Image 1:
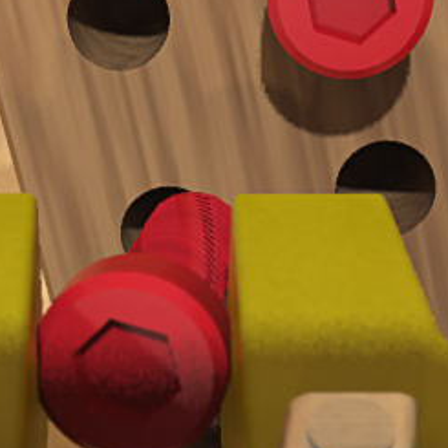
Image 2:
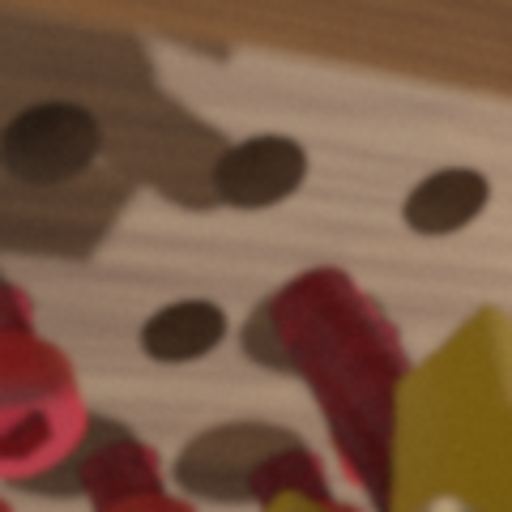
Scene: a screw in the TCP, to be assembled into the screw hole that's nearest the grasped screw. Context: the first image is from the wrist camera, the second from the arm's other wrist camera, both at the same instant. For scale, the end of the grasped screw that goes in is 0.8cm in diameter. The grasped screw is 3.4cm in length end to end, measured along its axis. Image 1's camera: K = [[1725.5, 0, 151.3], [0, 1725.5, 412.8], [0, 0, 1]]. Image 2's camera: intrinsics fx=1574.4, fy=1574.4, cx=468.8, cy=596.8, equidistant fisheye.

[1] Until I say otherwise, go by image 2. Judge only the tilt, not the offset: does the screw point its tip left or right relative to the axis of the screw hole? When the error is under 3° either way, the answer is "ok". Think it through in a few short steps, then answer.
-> Tip at [311, 299]
10 mm back along its center line: [359, 380]
If it were straight, that would be at [348, 386]
The difference has a component of 12.5 px right
At about 12.83 px/mm, that's 12.5 / 12.83 = 1.0 mm
Its tail end leans asin(1.0 / 10) = 6° that way, so its tip points left
Final answer: Left
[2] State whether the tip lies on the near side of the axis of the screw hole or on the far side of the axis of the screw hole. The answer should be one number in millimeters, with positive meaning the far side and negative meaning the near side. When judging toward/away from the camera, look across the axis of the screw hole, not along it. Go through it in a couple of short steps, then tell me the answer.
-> Image 2: tip at [311, 299], screw hole at [260, 172]
Image 1: tip at [194, 238], screw hole at [169, 234]
Let g be the gap along the axis, d the offset away from image 2's camera, and s the offset to the right in image 2
s ≈ -0.2 mm
In image 2 it looks 11.2 mm out along the axis: 0.68 g + 0.73 d = 11.2
In image 1 it looks 0.0 mm out along the axis: 0.3 g - 0.85 d - 0.43 s = 0.0
Solving: g = 11.9 mm, d = 4.3 mm
Final answer: 4.3
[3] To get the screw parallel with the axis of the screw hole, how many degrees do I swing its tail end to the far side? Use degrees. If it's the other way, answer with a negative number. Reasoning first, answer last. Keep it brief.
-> Tip at [311, 299]
10 mm back along its center line: [359, 380]
If it were straight, that would be at [348, 386]
The difference has a component of 0.4 px to the near side
At about 8.03 px/mm, that's 0.4 / 8.03 = 0.0 mm
Its tail end leans asin(0.0 / 10) = 0° that way
Final answer: 0
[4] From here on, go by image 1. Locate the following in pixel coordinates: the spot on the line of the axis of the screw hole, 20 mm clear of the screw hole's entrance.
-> [154, 311]
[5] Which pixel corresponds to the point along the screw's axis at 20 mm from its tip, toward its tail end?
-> [159, 308]
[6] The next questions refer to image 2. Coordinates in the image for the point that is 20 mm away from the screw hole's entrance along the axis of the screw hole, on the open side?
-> [328, 335]
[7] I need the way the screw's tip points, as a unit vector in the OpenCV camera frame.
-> [-0.43, -0.75, 0.50]
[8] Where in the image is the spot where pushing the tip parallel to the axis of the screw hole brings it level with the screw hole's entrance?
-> [272, 206]
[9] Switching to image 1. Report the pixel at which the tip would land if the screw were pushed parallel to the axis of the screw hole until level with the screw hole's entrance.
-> [201, 197]
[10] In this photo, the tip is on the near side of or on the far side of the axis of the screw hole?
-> Near side
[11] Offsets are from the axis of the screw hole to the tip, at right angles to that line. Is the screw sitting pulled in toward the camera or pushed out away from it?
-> Pulled in toward the camera, 3.7 mm.
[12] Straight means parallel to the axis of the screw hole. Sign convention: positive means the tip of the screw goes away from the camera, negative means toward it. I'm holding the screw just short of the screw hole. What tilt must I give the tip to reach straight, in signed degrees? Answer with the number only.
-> -2
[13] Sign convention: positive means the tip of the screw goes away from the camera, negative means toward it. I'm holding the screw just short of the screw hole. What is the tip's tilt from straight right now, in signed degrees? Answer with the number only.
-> 2
